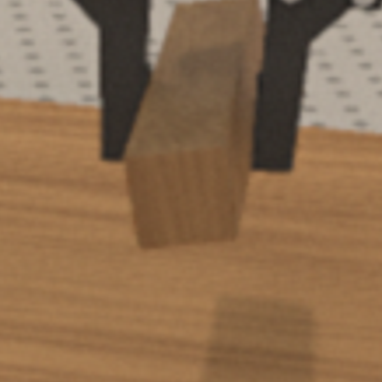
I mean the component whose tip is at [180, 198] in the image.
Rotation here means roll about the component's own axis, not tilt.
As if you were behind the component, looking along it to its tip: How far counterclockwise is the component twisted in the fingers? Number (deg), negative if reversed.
-11.4
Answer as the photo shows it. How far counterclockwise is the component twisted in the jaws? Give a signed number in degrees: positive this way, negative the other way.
11.4
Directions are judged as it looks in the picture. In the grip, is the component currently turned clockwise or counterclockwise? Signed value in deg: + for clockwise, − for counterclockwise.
-11.4
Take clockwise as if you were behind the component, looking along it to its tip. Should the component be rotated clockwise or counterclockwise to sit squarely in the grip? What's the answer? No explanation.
Counterclockwise
